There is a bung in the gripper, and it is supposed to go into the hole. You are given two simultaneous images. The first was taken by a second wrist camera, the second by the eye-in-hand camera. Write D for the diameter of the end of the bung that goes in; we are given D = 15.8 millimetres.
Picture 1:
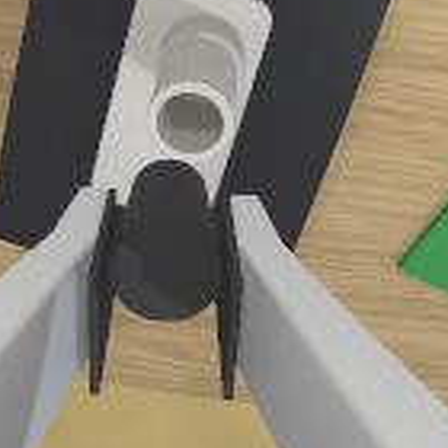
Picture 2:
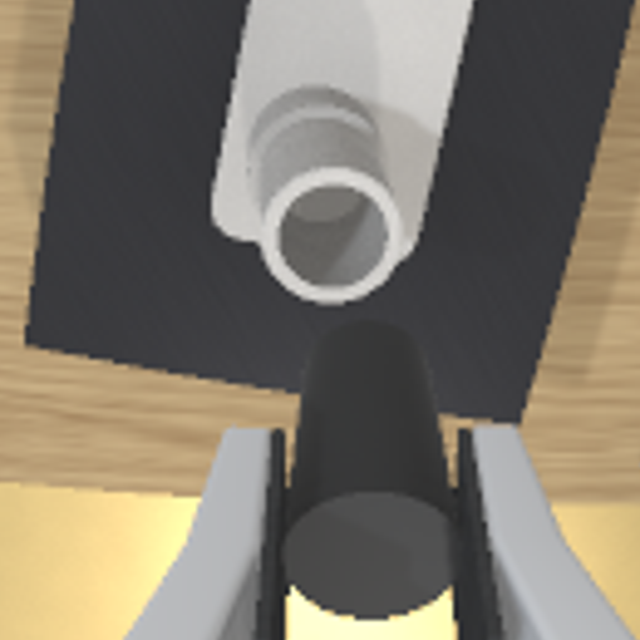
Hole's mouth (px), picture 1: (189,123)
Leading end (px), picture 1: (169,194)
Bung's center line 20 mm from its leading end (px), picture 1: (167,242)
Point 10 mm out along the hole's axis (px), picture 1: (186,142)
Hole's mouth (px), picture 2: (333,237)
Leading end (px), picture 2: (366,373)
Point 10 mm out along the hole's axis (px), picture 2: (338,261)
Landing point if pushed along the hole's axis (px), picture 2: (340,258)
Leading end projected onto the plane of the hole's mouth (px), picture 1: (186,110)

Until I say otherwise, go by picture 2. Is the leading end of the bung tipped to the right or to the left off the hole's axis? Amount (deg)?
6.0° right

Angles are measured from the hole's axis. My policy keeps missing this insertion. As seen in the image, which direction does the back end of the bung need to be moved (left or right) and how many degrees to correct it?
Right, 6.0 degrees

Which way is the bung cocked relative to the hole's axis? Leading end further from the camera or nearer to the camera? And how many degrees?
6.9° nearer

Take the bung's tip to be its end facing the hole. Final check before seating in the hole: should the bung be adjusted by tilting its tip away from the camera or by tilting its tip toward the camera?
It should be adjusted by tilting its tip 6.9° away from the camera.

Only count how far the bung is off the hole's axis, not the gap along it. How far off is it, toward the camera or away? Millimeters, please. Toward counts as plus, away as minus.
-4 mm
